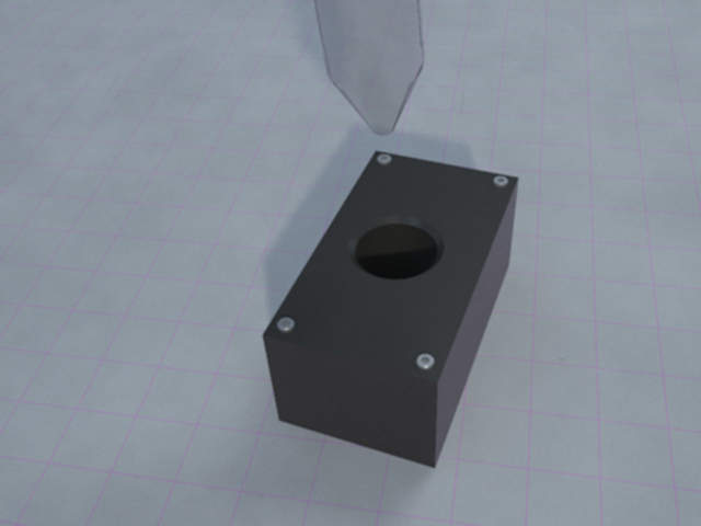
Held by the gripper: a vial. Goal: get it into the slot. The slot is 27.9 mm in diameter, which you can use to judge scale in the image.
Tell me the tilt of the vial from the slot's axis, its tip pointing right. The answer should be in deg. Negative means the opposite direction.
3.9

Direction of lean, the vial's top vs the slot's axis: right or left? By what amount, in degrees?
Left, 3.9°

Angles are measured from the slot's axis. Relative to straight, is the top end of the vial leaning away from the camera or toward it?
It leans 9.0 degrees toward the camera.

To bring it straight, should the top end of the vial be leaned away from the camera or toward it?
Lean it 9.0 degrees away from the camera.

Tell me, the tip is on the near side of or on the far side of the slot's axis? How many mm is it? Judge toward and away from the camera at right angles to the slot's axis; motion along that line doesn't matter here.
Far side, 4.0 mm

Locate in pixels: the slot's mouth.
[396, 246]

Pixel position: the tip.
[383, 127]

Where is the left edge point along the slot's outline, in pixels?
[354, 247]

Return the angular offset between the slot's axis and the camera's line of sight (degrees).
47.4°

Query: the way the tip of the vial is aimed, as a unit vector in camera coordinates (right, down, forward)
[0.12, 0.60, 0.79]

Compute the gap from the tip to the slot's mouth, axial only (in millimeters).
44.7 mm

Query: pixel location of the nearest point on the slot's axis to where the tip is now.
[393, 135]

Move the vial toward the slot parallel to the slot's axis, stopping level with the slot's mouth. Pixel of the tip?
[386, 238]
